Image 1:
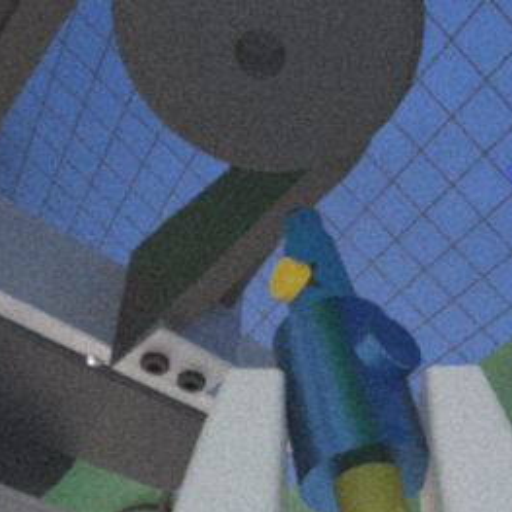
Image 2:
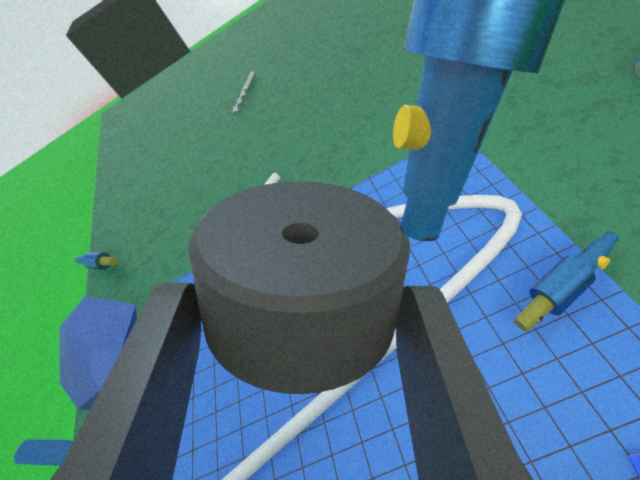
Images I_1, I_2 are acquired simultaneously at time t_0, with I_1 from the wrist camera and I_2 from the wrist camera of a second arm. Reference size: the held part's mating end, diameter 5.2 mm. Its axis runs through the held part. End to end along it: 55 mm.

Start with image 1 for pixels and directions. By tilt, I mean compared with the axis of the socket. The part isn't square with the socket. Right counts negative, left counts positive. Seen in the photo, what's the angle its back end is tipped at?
-10°

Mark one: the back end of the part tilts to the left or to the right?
right

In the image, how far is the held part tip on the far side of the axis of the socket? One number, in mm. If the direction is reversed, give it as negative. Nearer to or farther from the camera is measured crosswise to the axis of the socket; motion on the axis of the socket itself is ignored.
+17.7

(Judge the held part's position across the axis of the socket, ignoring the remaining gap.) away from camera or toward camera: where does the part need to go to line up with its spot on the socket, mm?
toward camera, 17.7 mm

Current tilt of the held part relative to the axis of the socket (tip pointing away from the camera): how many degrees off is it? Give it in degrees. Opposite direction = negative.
+1

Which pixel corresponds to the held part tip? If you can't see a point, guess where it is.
(302, 221)

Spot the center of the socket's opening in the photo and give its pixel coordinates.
(260, 55)

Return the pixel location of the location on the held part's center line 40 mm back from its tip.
(365, 476)

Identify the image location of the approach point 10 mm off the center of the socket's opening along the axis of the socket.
(257, 107)

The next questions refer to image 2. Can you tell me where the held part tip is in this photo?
(419, 232)

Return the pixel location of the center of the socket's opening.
(300, 232)

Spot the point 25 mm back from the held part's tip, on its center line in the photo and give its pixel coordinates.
(480, 19)

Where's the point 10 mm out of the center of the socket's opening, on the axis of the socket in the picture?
(300, 176)

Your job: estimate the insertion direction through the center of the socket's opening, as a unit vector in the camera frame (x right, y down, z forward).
[-0.03, 0.82, 0.57]

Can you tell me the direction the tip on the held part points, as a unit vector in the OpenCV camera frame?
[-0.14, 0.88, 0.46]

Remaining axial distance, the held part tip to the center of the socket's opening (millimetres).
7.0 mm

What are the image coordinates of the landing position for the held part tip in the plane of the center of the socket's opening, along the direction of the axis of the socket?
(410, 273)

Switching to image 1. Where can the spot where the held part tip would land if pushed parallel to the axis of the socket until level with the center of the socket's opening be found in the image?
(302, 186)
